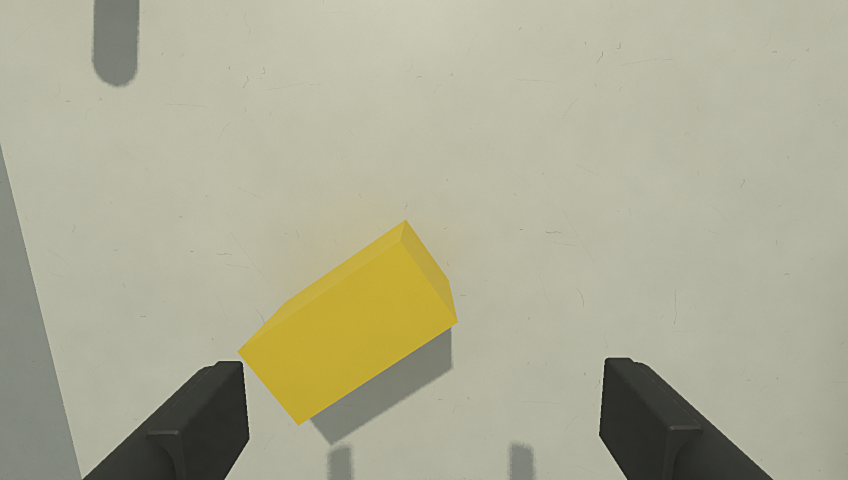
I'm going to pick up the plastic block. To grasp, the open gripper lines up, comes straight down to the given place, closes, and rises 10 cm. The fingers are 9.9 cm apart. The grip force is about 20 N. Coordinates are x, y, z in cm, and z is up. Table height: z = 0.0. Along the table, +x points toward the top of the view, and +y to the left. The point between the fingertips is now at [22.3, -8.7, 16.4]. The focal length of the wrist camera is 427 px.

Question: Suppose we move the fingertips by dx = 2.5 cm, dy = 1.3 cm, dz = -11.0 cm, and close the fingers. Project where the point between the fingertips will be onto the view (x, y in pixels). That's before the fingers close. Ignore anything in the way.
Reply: [399, 240]

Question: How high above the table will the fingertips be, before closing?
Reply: 5.4 cm

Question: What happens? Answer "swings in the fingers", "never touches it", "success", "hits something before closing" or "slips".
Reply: slips

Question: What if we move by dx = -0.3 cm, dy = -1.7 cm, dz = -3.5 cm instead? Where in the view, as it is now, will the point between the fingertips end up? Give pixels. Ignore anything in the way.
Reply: [470, 353]

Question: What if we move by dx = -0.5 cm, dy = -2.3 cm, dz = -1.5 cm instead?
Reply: [495, 387]

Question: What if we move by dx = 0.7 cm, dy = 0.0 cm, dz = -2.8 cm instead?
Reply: [422, 336]

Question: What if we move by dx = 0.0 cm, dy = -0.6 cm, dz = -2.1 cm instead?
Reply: [443, 364]

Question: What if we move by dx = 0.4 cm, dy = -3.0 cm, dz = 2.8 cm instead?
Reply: [565, 452]

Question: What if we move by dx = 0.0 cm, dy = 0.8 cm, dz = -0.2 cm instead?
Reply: [395, 395]

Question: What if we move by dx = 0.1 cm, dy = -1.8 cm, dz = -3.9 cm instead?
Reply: [472, 338]

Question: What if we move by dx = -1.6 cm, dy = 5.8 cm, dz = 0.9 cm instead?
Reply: [205, 474]
